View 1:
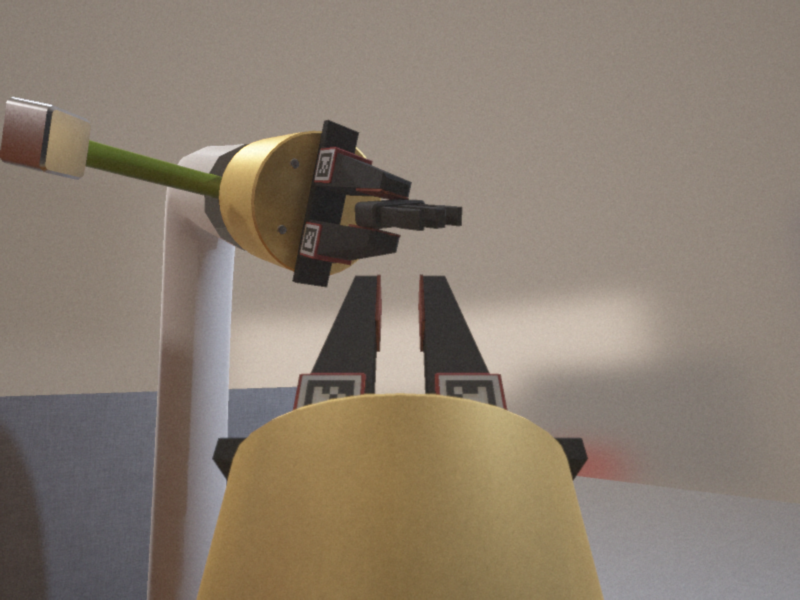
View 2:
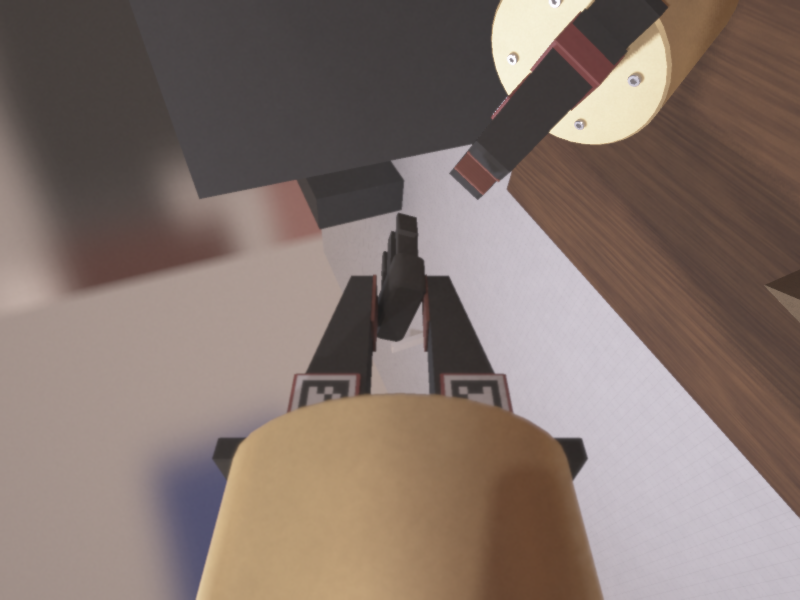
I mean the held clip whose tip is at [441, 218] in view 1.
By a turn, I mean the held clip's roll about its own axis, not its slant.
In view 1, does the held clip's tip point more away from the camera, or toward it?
Toward

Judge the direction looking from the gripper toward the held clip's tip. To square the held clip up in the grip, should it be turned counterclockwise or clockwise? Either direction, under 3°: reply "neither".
Counterclockwise
